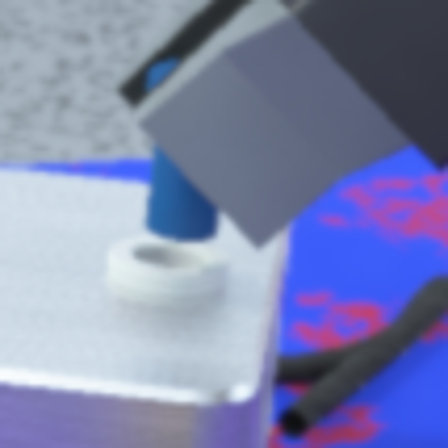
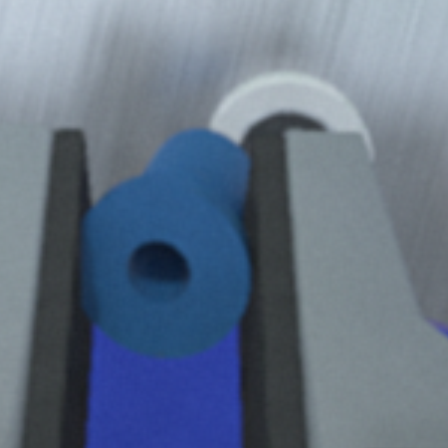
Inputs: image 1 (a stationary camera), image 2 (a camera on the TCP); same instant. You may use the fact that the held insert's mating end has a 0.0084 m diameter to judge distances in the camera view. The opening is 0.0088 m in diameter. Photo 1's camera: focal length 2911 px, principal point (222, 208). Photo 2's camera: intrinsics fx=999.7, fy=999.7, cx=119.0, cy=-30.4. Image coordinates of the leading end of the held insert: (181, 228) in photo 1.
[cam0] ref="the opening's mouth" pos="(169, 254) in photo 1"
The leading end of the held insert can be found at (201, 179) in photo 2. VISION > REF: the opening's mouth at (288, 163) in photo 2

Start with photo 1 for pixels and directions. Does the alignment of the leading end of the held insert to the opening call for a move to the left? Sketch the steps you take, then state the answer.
Tip at (181, 228), opening at (169, 254)
Gap along the axis ≈ 5.5 mm
Pushed straight in, it lands at (177, 273)
Its miss has a component of 8.8 px to the right
Scale that way ≈ 8.66 px/mm
Offset = 8.8 / 8.66 = 1.0 mm
Final answer: Yes
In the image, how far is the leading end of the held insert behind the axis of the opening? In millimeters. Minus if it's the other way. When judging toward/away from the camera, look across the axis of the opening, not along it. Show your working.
Photo 1: tip at (181, 228), opening at (169, 254)
Photo 2: tip at (201, 179), opening at (288, 163)
Let g be the gap along the axis, d the offset away from photo 1's camera, and s the offset to the right in photo 1
s ≈ 1.0 mm
In photo 1 it looks 3.2 mm out along the axis: 0.96 g + 0.29 d = 3.2
In photo 2 it looks -7.0 mm across the axis (right is positive): 0.95 d - 0.32 s = -7.0
Solving: g = 5.5 mm, d = -7.0 mm
Final answer: -7.0
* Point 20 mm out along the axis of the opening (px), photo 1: (185, 89)
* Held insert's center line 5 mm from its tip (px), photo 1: (186, 187)
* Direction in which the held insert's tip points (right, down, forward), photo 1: [-0.12, 0.92, 0.38]
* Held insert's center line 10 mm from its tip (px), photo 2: (180, 224)
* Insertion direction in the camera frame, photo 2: [0.12, -0.11, 0.99]
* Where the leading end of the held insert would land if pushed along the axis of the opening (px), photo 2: (204, 159)
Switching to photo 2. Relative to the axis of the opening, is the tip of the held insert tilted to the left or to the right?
Right
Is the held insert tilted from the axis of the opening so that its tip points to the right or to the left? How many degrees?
6° right
